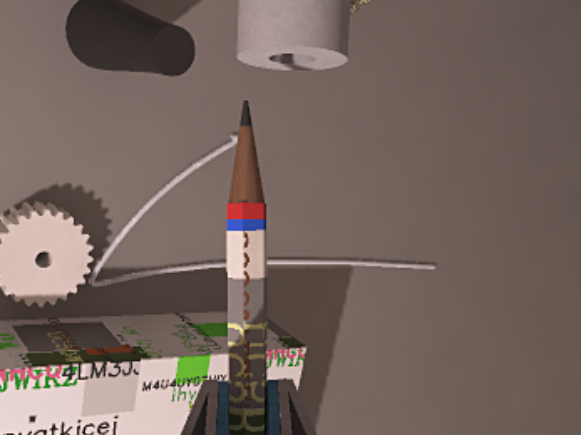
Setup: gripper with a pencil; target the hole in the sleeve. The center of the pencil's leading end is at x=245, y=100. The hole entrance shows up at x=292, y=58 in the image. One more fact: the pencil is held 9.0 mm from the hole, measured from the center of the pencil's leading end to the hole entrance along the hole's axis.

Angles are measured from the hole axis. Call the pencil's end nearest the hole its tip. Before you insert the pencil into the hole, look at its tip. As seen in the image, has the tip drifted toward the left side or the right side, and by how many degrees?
The left side, 2 degrees
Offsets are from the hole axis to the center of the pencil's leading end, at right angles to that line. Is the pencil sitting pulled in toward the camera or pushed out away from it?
Pulled in toward the camera, 6.6 mm.
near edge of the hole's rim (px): x=293, y=53
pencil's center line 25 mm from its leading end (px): x=247, y=241
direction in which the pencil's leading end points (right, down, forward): [-0.01, -0.99, -0.13]
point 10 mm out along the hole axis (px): x=289, y=113
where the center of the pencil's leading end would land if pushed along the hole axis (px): x=247, y=49
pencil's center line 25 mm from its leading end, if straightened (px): x=241, y=241
